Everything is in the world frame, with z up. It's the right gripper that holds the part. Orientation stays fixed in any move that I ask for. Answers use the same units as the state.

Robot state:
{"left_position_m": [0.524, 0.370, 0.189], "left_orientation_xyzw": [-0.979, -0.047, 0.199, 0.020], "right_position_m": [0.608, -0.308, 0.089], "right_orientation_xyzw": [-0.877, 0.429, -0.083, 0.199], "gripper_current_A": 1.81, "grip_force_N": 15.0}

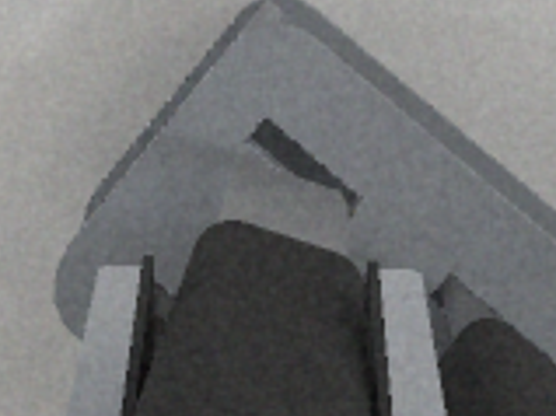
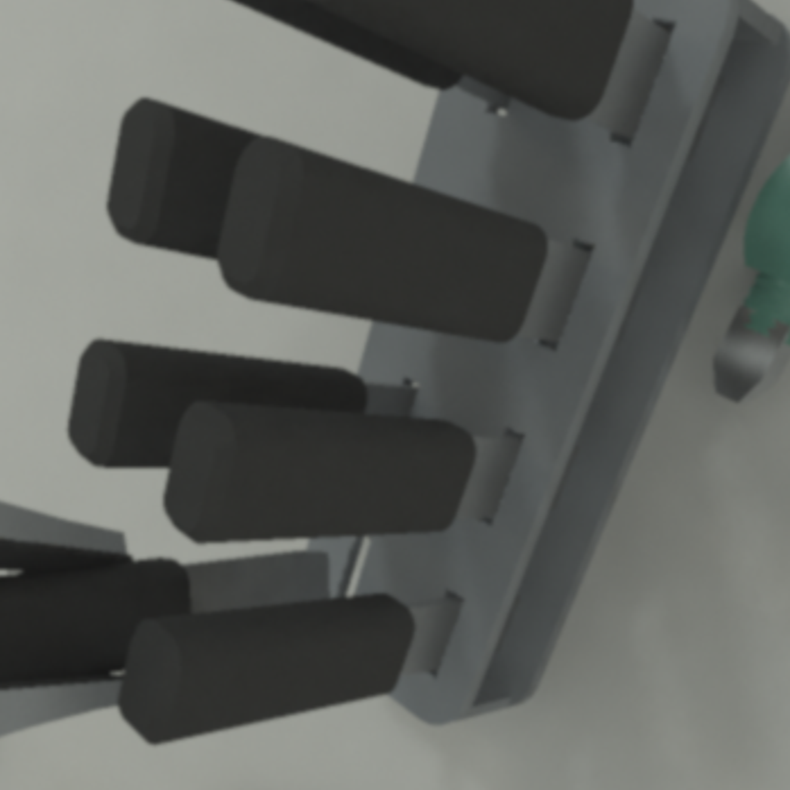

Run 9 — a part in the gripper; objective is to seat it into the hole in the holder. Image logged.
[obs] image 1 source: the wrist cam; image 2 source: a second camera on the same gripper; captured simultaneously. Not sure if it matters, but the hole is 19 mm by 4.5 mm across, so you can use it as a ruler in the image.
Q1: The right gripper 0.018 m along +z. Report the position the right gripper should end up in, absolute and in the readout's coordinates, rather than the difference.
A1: [0.608, -0.308, 0.107]
